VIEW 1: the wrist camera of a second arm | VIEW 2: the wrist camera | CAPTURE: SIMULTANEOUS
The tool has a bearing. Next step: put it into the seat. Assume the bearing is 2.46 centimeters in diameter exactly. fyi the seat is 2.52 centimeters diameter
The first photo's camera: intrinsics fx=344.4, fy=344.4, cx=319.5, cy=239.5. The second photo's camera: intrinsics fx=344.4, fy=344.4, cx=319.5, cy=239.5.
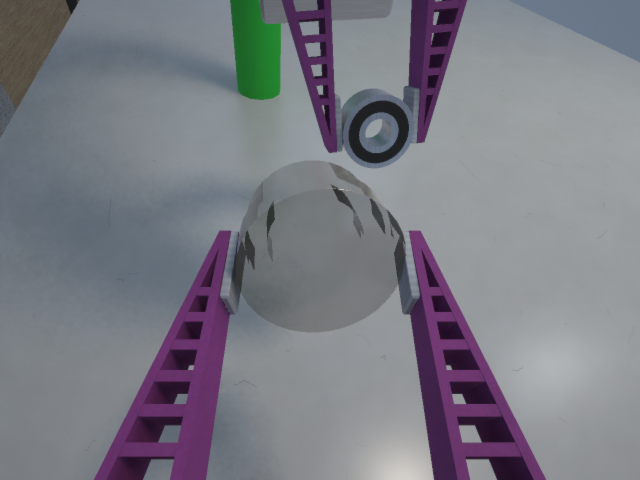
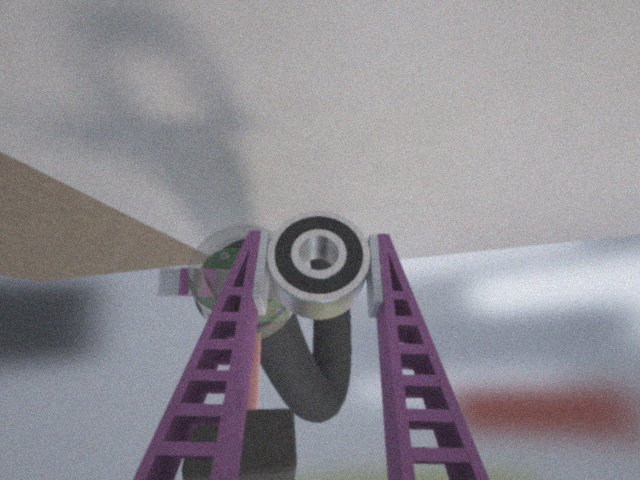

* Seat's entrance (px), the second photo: x=239, y=265
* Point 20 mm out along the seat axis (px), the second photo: x=228, y=233
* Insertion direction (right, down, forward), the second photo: [-0.02, 0.55, 0.83]
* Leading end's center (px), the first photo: x=378, y=133
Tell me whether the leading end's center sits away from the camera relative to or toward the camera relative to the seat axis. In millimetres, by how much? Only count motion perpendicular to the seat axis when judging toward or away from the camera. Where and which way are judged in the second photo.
Toward, 23 mm
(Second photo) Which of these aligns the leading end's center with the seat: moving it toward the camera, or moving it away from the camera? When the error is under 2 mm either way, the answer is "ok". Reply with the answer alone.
Away
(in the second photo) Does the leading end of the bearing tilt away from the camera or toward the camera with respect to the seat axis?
Away
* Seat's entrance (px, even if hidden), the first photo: x=310, y=221
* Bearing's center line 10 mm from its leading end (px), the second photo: x=318, y=256
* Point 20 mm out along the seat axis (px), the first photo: x=303, y=195
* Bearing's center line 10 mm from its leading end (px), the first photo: x=371, y=125
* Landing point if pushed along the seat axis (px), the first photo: x=406, y=155
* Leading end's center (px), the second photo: x=317, y=274
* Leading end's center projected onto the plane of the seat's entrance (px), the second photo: x=316, y=311
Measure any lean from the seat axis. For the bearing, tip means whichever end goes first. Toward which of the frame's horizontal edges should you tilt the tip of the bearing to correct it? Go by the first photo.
Toward the top edge
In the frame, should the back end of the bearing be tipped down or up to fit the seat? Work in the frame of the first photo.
down
